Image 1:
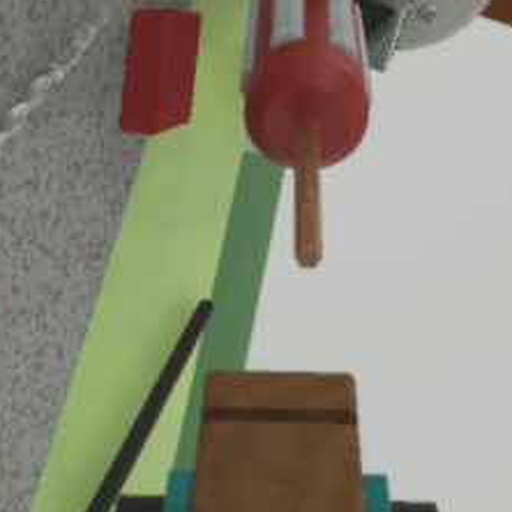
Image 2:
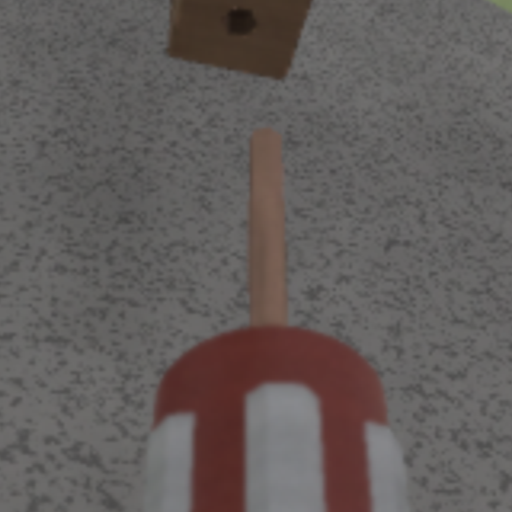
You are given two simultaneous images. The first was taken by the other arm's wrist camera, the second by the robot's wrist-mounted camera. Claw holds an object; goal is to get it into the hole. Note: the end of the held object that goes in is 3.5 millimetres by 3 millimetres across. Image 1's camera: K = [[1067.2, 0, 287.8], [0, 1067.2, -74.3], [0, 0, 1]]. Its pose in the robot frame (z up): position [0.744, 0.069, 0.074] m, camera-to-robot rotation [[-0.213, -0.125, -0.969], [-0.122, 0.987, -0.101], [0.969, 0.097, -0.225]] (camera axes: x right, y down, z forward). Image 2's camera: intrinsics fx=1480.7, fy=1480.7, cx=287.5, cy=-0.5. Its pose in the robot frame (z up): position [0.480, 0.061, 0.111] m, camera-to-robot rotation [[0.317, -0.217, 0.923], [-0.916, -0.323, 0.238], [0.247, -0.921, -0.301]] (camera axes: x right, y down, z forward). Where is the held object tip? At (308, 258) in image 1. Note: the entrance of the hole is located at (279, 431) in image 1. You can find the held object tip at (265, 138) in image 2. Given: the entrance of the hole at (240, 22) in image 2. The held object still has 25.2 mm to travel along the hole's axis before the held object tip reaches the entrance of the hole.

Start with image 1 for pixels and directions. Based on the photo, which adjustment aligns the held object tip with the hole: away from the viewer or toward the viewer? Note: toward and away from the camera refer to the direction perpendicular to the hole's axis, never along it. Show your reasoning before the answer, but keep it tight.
Image 1: tip at (308, 258), hole at (279, 431)
Image 2: tip at (265, 138), hole at (240, 22)
Let g be the gap along the axis, d the offset away from image 1's camera, and s the offset to the right in image 1
s ≈ 3.0 mm
In image 1 it looks 18.6 mm out along the axis: 0.68 g - 0.73 d + 0.01 s = 18.6
In image 2 it looks 2.6 mm across the axis (right is positive): -0.97 d + 0.26 s = 2.6
Solving: g = 25.3 mm, d = -1.9 mm
=> away
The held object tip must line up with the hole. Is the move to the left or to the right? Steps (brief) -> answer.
Tip at (308, 258), hole at (279, 431)
Gap along the axis ≈ 25.2 mm
Pushed straight in, it lands at (310, 416)
Its miss has a component of 31.6 px to the right
Scale that way ≈ 10.39 px/mm
Offset = 31.6 / 10.39 = 3.0 mm
=> left
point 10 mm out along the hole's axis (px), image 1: (280, 360)
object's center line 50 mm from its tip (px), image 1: (305, 74)
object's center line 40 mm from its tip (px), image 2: (270, 448)
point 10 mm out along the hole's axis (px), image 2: (240, 72)
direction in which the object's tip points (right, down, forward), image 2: [-0.02, -0.54, 0.84]
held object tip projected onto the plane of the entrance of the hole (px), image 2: (262, 5)
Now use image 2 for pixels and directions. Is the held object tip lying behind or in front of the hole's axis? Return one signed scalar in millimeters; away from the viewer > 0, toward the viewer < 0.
-2.4
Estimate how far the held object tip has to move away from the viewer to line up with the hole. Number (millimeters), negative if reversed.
+2.4
